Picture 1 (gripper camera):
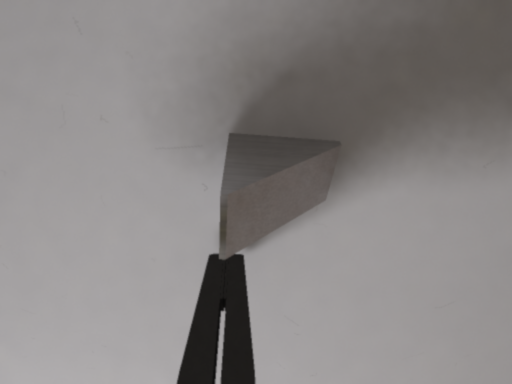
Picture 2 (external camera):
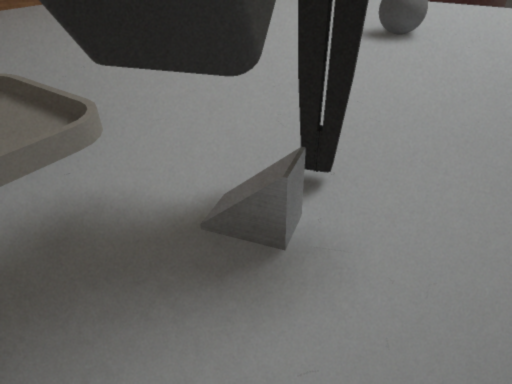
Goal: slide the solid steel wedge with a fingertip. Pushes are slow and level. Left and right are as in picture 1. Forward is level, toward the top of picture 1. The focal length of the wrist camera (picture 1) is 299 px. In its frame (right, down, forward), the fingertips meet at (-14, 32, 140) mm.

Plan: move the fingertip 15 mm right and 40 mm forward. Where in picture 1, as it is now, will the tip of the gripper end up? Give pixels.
(259, 190)

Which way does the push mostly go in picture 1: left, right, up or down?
up

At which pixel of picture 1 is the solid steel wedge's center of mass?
(266, 184)

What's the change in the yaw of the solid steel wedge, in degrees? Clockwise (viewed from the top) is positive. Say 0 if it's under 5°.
0
